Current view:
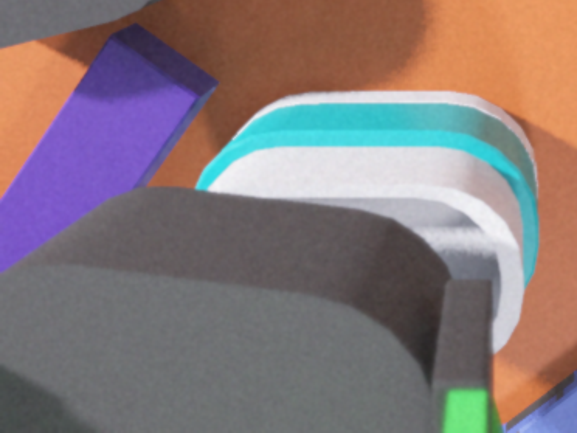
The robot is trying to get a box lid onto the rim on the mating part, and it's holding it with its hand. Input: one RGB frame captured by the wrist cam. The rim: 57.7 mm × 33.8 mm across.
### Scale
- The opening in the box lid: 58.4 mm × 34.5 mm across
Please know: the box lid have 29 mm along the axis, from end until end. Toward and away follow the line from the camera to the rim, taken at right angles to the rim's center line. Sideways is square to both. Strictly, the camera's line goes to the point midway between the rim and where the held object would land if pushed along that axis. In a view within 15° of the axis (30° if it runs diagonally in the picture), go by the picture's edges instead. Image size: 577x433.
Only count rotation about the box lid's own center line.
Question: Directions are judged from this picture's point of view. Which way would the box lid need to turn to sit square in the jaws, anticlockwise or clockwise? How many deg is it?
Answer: 7° anticlockwise
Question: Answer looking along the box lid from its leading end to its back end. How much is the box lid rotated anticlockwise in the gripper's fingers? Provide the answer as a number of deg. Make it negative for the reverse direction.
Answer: 7
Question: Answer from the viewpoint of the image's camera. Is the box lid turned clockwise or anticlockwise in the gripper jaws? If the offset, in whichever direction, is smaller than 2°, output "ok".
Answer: clockwise
